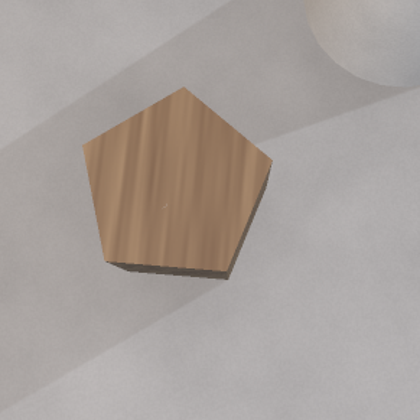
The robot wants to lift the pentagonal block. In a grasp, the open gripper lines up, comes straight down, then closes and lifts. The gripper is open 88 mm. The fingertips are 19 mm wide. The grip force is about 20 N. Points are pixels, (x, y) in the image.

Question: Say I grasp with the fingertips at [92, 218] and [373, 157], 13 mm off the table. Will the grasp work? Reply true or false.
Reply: true
